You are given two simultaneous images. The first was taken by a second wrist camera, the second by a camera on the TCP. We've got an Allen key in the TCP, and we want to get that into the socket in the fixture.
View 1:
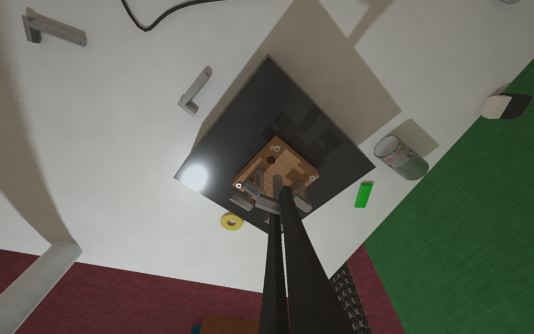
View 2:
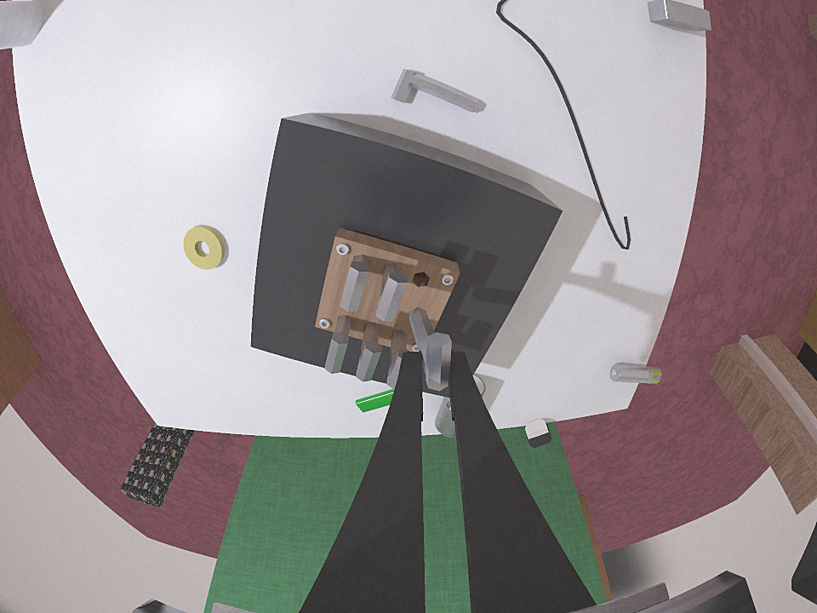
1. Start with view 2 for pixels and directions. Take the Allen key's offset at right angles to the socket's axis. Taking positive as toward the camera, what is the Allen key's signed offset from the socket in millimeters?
-6.5 mm

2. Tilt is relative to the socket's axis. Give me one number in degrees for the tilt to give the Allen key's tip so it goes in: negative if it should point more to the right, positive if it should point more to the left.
-9°

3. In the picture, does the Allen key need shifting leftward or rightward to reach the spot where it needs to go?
It needs shifting rightward.

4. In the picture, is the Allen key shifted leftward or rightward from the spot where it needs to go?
It's shifted leftward.

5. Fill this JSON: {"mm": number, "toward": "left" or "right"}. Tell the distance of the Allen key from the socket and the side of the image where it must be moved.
{"mm": 2.5, "toward": "right"}

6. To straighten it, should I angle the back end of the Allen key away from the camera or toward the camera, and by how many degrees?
Away from the camera, 4 degrees

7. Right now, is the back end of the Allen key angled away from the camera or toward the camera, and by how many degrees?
Toward the camera, 4 degrees

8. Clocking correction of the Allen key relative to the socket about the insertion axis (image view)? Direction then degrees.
CW 18 deg
